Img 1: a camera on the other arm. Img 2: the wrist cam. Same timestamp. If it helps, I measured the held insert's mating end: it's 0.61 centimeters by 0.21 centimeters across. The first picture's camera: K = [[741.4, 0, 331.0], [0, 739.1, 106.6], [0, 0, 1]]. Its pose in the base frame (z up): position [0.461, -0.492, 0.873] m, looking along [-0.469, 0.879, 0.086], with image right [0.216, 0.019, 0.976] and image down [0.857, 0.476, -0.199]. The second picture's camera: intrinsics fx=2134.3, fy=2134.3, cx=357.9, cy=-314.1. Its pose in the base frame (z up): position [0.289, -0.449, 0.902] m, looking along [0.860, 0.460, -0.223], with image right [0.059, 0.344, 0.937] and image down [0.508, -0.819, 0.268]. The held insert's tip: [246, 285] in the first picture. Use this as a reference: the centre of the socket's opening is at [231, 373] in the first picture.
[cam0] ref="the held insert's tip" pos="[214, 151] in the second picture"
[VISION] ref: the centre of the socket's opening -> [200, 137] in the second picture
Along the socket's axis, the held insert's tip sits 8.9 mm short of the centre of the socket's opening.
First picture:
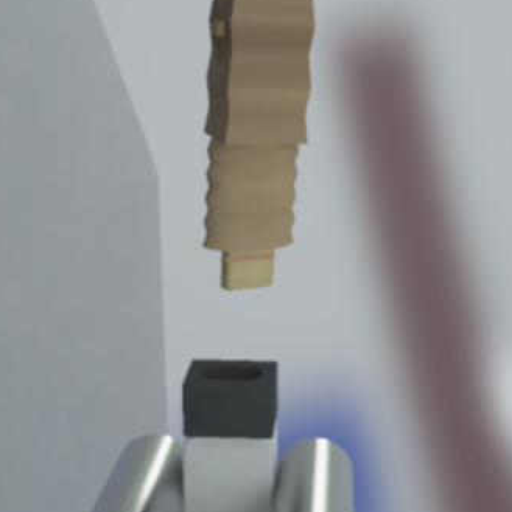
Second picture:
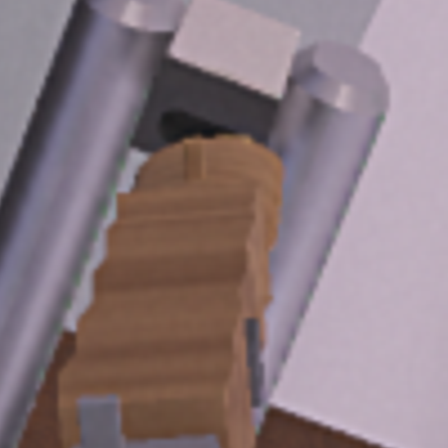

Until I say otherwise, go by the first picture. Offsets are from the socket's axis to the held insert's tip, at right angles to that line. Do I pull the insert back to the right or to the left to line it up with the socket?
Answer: left
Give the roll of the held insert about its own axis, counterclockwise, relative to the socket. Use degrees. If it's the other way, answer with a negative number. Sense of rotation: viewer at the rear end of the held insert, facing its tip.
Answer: 26
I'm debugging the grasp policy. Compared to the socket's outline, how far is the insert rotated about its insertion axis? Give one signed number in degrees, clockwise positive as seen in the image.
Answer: -26°
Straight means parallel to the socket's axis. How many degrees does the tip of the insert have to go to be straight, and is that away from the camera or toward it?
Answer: 2°, away from the camera
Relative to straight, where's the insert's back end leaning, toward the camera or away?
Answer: It's leaning away from the camera.
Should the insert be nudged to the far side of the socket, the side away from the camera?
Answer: No
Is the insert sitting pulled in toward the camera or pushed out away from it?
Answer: Pushed out away from the camera, 3 mm.
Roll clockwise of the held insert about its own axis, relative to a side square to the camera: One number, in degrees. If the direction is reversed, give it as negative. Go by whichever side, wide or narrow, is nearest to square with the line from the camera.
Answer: -20
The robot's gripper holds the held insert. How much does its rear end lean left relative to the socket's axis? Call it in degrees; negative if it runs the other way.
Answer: -3
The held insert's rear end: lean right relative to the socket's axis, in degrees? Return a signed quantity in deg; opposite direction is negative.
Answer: 3
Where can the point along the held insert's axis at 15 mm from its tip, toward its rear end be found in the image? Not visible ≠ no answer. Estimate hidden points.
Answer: [253, 154]
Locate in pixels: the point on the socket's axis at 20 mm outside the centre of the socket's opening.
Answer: [231, 197]
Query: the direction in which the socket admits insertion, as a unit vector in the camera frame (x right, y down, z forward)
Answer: [-0.02, 0.99, 0.16]
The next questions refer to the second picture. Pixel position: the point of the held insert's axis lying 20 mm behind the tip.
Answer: [190, 266]
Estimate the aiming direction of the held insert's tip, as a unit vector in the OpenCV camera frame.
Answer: [0.01, -0.14, 0.99]
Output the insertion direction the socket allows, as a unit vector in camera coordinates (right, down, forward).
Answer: [0.07, -0.17, 0.98]
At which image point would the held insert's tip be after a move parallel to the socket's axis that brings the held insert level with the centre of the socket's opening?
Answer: [230, 107]
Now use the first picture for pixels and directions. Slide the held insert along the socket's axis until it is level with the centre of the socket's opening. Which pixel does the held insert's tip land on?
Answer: [246, 359]
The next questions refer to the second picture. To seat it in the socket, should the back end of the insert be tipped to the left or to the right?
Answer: left
